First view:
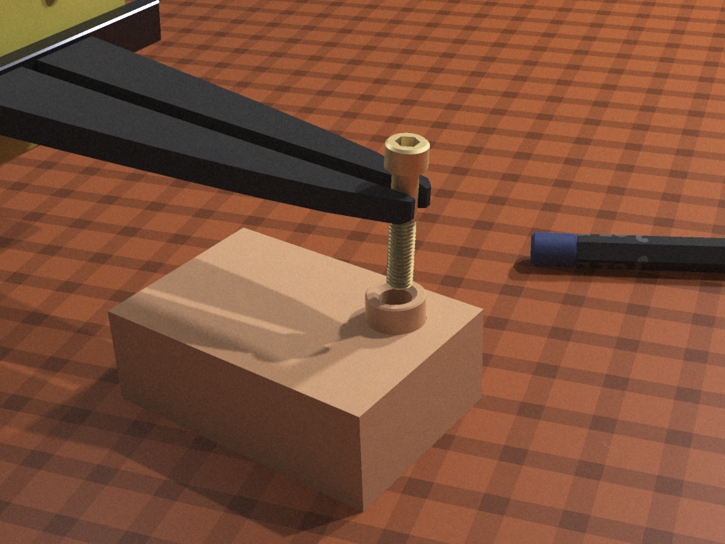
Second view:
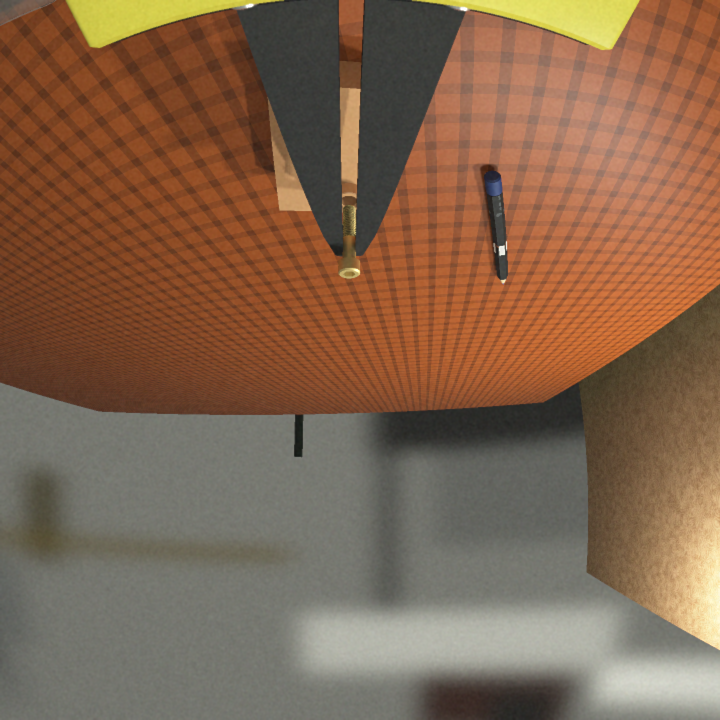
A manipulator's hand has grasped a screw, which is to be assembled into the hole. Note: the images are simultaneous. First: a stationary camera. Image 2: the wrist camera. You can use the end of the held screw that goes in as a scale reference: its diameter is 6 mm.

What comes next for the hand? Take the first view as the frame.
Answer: Swing the screw's rear end 4° left, pivoting on its tip. Shift the screw 0.9 mm left. Then slide it straight in.
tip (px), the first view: (399, 283)
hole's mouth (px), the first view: (395, 293)
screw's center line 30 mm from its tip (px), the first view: (406, 163)
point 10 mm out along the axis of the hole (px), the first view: (394, 254)
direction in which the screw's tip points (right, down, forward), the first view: [-0.03, 0.84, 0.54]
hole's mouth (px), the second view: (348, 202)
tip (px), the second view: (349, 208)
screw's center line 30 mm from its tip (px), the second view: (349, 263)
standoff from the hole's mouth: 2.7 mm
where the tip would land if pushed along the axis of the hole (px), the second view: (349, 204)
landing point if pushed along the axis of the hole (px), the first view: (399, 293)
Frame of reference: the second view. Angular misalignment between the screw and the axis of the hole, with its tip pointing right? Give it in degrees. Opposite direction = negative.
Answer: 0
